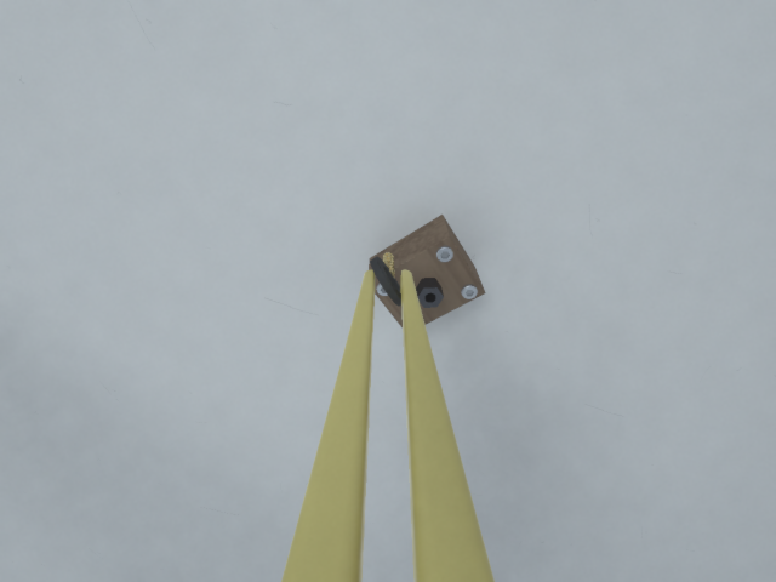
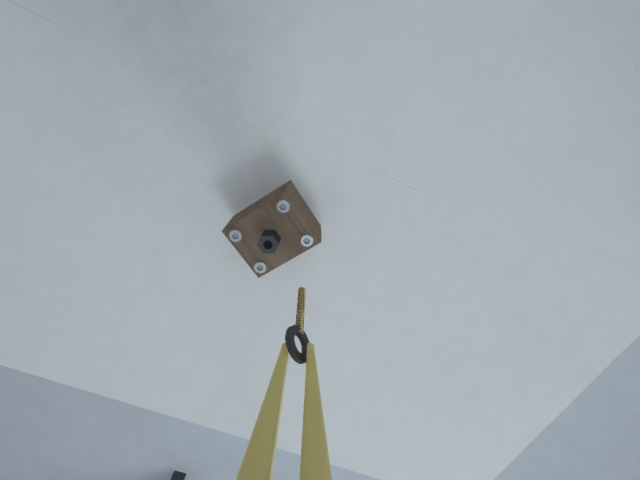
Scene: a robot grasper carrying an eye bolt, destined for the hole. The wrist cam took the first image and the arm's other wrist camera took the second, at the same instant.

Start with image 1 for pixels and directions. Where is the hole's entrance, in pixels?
x=430, y=297

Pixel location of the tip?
x=388, y=257

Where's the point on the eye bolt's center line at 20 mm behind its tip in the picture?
x=388, y=270

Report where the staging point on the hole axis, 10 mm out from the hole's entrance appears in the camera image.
x=432, y=311

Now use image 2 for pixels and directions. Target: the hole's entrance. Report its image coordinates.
x=267, y=244

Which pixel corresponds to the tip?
x=302, y=289

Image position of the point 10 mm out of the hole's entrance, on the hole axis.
x=264, y=253

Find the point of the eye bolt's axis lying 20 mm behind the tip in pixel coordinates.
x=299, y=320

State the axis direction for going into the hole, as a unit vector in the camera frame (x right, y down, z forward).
[0.00, -0.39, 0.92]

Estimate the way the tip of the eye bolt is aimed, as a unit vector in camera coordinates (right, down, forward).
[0.01, -0.60, 0.80]

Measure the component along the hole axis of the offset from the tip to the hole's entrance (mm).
5.8

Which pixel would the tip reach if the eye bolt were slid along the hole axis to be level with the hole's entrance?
x=302, y=283

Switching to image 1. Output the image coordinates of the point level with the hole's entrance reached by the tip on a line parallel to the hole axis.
x=388, y=250

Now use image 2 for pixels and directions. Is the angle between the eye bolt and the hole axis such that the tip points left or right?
left

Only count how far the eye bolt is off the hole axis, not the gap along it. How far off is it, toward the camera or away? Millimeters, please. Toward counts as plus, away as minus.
-17.7 mm

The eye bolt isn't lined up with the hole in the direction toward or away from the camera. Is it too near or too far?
Too far

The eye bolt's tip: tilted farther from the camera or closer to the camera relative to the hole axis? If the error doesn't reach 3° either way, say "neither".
closer

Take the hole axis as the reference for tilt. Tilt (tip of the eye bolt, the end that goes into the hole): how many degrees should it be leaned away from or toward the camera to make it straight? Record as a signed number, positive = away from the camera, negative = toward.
14°

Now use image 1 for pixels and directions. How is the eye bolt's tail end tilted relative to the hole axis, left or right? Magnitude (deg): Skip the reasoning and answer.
2° right

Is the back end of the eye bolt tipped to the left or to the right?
right
